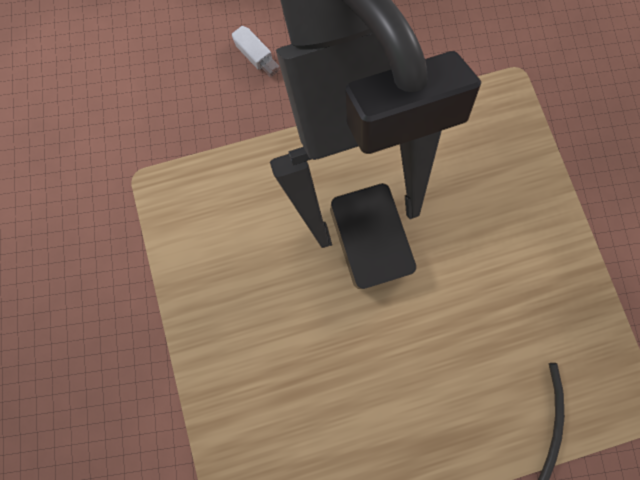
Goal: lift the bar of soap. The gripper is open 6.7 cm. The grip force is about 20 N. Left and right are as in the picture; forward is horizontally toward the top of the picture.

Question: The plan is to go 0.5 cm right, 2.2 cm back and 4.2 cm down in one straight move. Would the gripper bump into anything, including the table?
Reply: Yes.
